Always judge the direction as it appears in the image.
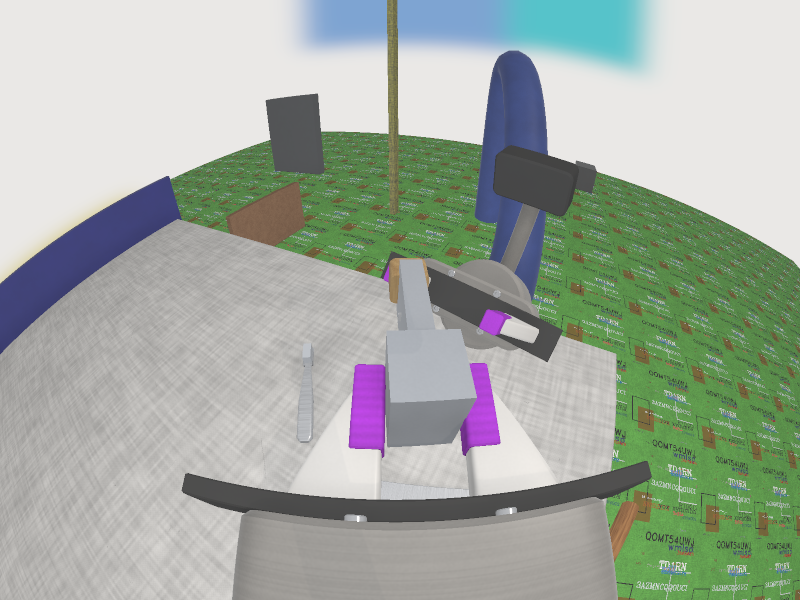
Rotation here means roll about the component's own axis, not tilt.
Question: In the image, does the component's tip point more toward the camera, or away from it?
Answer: away
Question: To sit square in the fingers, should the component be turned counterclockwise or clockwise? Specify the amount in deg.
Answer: 3° counterclockwise
